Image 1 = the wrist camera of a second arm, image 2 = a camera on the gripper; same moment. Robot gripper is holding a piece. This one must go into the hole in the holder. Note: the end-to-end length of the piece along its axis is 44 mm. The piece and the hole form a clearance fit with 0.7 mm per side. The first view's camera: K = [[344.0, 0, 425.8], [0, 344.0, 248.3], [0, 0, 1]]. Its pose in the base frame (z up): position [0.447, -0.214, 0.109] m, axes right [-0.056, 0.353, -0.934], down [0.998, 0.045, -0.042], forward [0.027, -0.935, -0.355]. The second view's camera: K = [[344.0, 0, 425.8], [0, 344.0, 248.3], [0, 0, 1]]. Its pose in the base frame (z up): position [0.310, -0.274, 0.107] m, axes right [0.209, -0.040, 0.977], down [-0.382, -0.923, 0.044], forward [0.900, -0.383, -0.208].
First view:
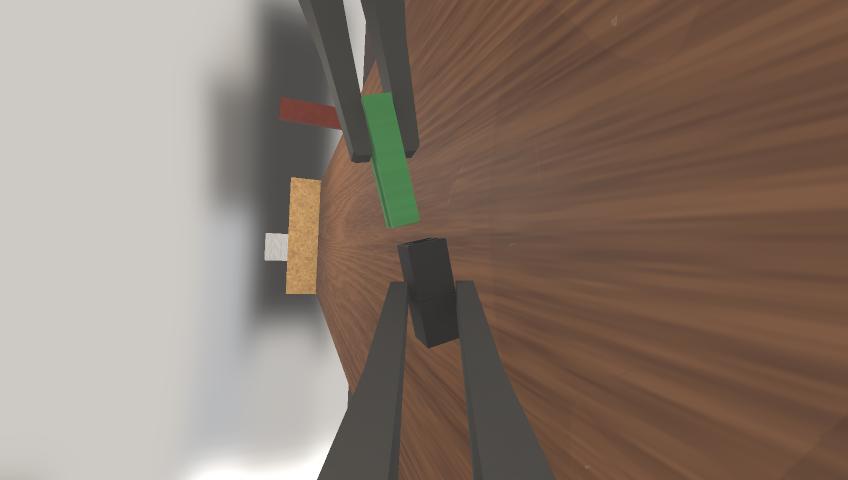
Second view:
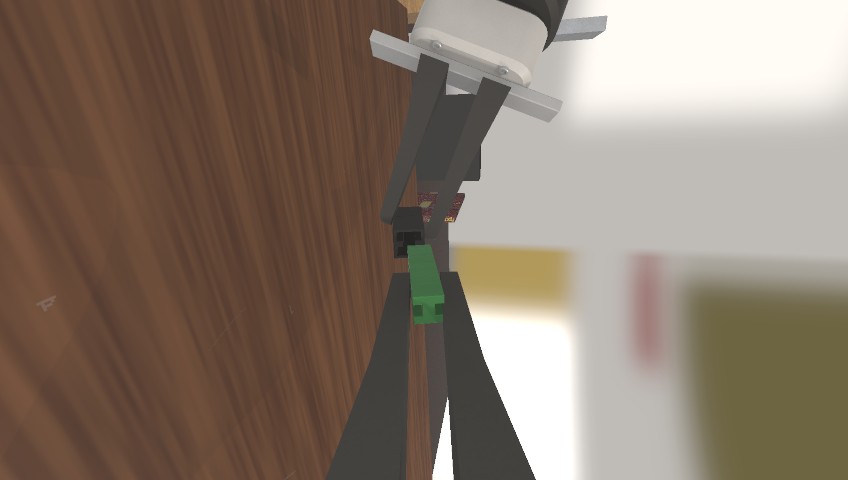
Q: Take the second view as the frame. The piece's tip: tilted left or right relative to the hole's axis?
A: Left

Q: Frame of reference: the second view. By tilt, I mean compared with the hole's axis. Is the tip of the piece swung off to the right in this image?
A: No.

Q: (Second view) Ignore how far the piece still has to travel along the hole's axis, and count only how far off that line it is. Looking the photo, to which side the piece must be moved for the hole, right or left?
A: Left

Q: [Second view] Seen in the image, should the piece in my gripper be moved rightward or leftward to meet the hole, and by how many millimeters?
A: Leftward, 4.2 mm

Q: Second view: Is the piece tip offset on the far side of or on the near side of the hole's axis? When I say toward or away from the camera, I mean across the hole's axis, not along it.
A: Far side

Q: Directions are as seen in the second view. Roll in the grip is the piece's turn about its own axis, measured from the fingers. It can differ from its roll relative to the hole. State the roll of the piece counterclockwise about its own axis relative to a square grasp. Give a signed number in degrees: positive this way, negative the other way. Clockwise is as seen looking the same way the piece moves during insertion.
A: 0
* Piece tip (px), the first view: (403, 224)
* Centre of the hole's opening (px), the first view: (420, 241)
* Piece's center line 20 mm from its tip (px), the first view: (390, 169)
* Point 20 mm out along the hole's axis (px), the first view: (409, 186)
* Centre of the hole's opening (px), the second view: (409, 243)
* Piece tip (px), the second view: (419, 255)
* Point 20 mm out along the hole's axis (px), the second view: (409, 262)
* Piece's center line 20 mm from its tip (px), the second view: (422, 275)
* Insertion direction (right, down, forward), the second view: [-0.05, -0.38, 0.92]
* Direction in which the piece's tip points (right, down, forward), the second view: [-0.09, -0.37, 0.92]
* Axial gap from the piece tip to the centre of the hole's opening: 6.9 mm
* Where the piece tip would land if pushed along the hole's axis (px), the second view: (418, 249)
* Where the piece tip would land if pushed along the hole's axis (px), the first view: (406, 243)

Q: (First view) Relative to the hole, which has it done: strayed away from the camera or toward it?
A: away
